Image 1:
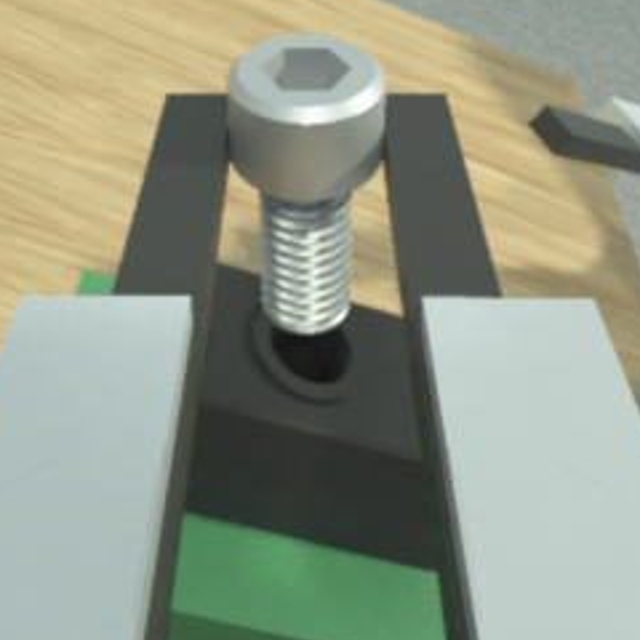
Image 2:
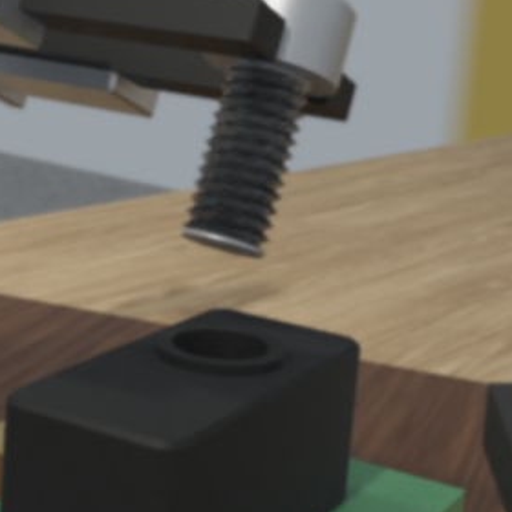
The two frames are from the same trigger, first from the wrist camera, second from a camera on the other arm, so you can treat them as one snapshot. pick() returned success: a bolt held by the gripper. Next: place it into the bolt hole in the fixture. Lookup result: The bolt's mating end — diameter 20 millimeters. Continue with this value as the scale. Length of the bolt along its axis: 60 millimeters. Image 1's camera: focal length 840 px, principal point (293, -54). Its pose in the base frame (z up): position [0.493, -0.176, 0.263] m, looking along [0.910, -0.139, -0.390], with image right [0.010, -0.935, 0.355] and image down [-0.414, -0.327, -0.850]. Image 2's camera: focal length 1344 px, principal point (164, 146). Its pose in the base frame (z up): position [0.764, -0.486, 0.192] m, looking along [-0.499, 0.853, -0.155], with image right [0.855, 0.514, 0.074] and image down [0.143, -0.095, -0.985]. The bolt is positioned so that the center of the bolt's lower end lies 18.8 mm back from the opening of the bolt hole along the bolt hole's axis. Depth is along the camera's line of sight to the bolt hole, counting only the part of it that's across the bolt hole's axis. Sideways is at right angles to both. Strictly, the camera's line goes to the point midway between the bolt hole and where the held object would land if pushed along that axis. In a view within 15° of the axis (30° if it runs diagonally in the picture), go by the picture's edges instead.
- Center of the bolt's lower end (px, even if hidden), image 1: (306, 300)
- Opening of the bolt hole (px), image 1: (310, 343)
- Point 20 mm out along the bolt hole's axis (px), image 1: (342, 285)
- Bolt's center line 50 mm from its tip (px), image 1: (306, 110)
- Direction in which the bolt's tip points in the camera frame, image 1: [0.01, 0.92, 0.39]
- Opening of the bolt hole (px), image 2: (220, 344)
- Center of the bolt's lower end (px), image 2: (221, 247)
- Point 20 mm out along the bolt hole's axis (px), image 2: (228, 253)
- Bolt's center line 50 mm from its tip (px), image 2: (281, 34)
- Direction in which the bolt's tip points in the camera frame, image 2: [-0.27, 0.95, -0.15]
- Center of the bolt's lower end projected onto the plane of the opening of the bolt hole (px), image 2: (214, 329)
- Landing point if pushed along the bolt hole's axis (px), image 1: (276, 356)
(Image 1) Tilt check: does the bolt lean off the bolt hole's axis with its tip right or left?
Right
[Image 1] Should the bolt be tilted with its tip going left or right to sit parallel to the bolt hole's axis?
Left
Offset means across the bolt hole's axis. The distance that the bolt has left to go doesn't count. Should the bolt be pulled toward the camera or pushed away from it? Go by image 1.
pushed
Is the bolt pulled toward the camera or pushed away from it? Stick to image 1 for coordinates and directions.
pulled
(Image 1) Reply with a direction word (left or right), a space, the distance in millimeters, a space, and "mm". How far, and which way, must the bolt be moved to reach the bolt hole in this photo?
right 5.5 mm
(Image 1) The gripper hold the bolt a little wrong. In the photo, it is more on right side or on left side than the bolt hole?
Left side
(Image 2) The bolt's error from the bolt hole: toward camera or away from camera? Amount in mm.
Away from camera, 10.4 mm.
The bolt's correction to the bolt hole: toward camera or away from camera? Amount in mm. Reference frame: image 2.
Toward camera, 10.4 mm.
